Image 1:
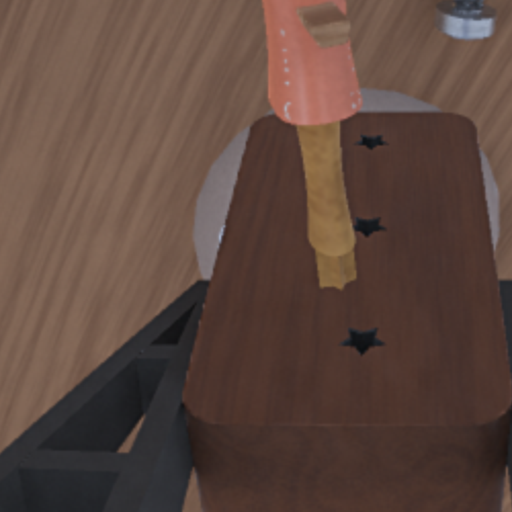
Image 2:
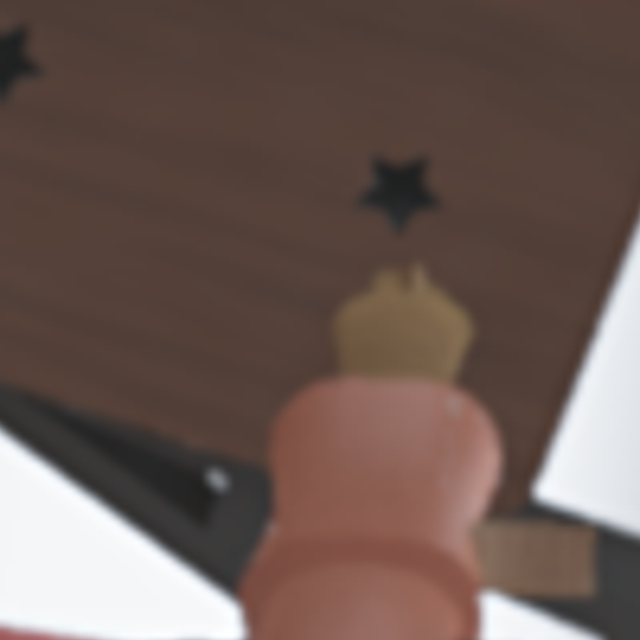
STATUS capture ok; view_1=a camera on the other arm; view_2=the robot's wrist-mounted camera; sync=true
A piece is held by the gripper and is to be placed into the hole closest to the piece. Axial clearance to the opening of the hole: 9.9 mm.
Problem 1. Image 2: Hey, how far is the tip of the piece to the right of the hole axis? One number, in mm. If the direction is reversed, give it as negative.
1.0
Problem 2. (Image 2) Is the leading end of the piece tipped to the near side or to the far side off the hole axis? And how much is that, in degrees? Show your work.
If it were straight, the piece would be seen about 19° from end-on
It's seen about 23° from end-on
Its back end leans 23 - 19 = 4° to the far side, so its leading end points to the near side
Answer: near side, 4 deg
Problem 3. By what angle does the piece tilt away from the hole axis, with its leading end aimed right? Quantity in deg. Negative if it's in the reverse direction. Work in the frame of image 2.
1
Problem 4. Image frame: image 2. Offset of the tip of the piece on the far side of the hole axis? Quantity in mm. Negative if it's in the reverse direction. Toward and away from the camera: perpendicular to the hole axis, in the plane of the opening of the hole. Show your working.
Image 2: leading end at x=407, y=291, hole at x=398, y=191
Image 1: leading end at x=336, y=280, hole at x=362, y=340
Let g be the gap along the axis, d the offset away from image 2's camera, and s the offset to the right in image 2
s ≈ 1.0 mm
In image 2 it looks 5.8 mm out along the axis: 0.3 g + 0.95 d - 0.01 s = 5.8
In image 1 it looks 6.8 mm out along the axis: 0.79 g - 0.13 d - 0.6 s = 6.8
Solving: g = 9.9 mm, d = 3.0 mm
Answer: 3.0
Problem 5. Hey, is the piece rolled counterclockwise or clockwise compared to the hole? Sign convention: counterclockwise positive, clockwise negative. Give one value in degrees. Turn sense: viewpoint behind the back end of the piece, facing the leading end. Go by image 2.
19
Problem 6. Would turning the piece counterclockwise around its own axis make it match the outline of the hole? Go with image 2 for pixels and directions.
no
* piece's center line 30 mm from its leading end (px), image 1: x=306, y=28
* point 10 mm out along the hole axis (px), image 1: x=360, y=270
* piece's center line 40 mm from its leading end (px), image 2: x=361, y=615
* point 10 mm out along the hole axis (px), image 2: x=393, y=242
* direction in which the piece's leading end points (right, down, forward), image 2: [0.02, -0.47, 0.88]
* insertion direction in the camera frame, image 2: [-0.01, -0.41, 0.91]
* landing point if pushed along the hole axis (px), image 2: x=411, y=238
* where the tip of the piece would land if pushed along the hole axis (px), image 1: x=339, y=349
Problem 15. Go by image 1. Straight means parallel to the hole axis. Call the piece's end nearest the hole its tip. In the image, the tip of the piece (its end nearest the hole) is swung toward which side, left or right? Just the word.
right
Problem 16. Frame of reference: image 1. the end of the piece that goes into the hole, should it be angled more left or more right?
left
